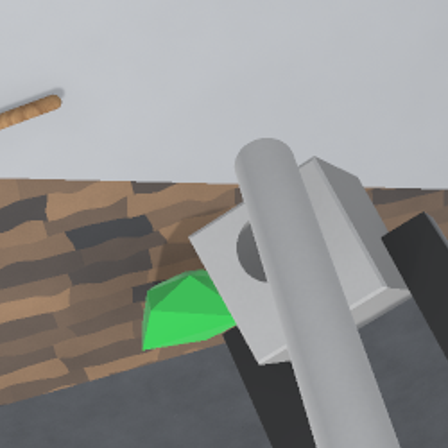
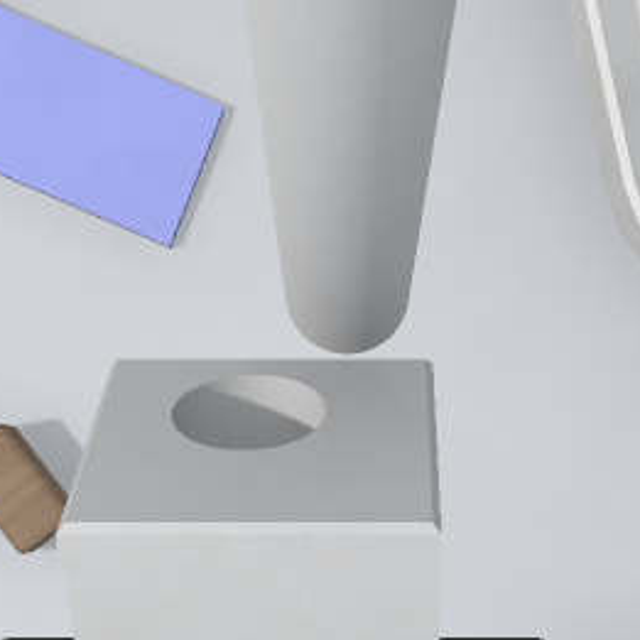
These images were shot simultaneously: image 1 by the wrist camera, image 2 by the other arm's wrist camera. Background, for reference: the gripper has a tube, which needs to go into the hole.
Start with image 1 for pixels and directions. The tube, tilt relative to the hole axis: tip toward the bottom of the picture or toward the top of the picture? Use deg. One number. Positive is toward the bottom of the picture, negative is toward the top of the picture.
-30
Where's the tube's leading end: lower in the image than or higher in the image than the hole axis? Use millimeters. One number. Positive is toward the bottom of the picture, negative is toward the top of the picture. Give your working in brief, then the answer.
Tip at (264, 164), hole at (269, 247)
Gap along the axis ≈ 4.9 mm
Pushed straight in, it lands at (273, 168)
Its miss has a component of 77.6 px toward the top of the picture
Scale that way ≈ 5.7 px/mm
Offset = 77.6 / 5.7 = 13.6 mm
So: -13.6
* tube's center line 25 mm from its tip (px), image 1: (293, 252)
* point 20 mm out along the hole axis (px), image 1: (229, 240)
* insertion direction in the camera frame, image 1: [0.21, -0.08, 0.97]
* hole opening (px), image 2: (249, 411)
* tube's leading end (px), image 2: (347, 292)
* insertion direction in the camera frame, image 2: [0.00, 0.78, 0.63]
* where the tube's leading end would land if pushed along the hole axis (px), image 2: (348, 345)
